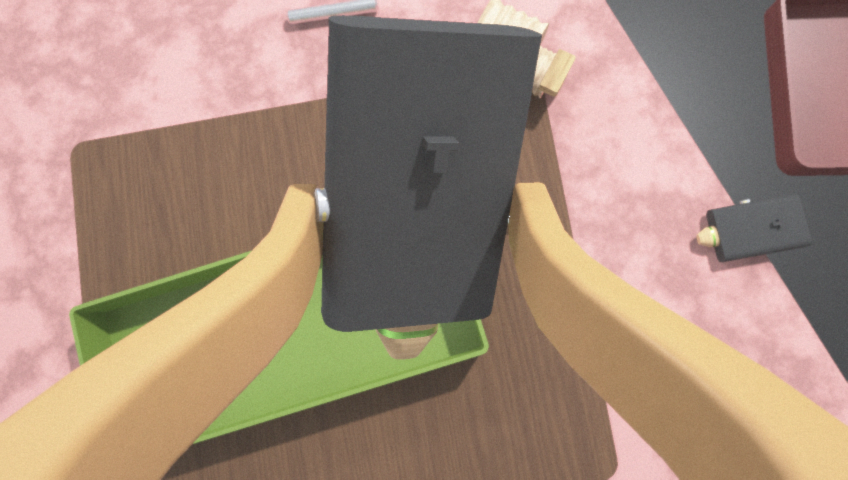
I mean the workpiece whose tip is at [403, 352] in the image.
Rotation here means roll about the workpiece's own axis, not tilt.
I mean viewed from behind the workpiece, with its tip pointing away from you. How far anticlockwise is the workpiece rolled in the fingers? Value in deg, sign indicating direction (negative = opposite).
16
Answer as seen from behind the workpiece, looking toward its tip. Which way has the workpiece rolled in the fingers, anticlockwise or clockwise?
Anticlockwise
